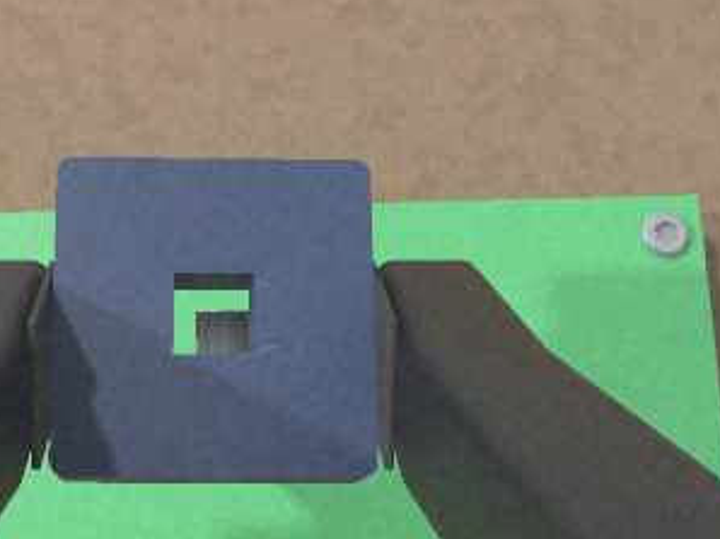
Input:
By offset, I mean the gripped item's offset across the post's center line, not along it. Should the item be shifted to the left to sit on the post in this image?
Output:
No
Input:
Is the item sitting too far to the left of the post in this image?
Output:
Yes
